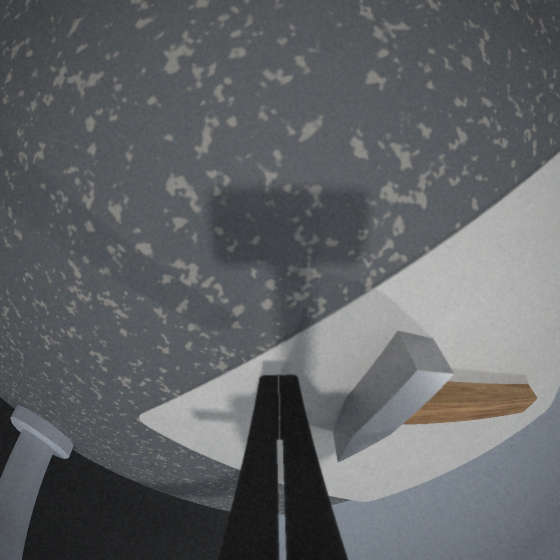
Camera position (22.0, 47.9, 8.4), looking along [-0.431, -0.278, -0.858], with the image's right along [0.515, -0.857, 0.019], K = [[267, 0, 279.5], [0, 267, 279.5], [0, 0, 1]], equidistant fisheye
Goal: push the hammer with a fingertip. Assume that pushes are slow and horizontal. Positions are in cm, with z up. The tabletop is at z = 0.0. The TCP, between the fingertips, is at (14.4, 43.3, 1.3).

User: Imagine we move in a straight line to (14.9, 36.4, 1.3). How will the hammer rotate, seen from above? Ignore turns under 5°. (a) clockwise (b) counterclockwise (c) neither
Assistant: c

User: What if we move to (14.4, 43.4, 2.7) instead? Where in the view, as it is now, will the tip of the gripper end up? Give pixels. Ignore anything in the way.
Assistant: (276, 403)

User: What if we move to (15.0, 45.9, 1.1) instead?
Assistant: (228, 342)

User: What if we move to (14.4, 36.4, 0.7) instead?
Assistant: (383, 400)
